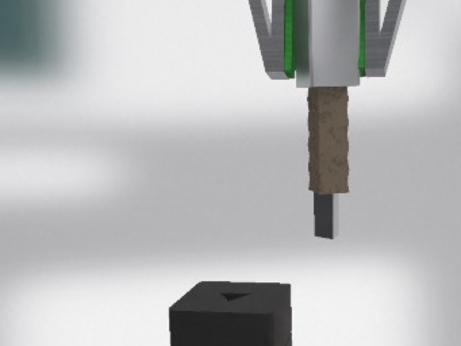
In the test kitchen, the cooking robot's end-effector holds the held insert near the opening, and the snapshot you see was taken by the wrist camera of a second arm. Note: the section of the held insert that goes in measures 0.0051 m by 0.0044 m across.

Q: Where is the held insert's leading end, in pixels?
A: [328, 236]

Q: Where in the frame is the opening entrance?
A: [233, 295]

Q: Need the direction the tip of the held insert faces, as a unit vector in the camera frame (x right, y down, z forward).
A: [0.02, 0.99, 0.17]

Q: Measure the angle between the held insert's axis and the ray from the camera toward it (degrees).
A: 79

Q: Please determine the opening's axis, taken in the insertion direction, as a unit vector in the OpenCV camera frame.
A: [0.02, 0.99, 0.17]

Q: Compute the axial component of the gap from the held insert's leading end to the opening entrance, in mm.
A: 11.5

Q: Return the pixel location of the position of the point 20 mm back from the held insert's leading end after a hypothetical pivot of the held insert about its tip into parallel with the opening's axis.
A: [327, 134]

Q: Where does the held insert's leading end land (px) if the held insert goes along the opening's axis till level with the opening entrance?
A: [329, 293]

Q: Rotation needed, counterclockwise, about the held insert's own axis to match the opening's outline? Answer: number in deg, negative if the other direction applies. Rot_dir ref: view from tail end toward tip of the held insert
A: -24

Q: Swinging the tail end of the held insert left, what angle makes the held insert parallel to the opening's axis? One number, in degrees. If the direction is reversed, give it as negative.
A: 0

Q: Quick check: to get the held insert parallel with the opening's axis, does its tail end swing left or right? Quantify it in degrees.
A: 0°

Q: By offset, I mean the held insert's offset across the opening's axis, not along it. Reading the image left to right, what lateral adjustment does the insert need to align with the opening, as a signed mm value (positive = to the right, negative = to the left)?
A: -19.1 mm

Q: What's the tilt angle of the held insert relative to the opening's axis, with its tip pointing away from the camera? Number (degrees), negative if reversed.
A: 0
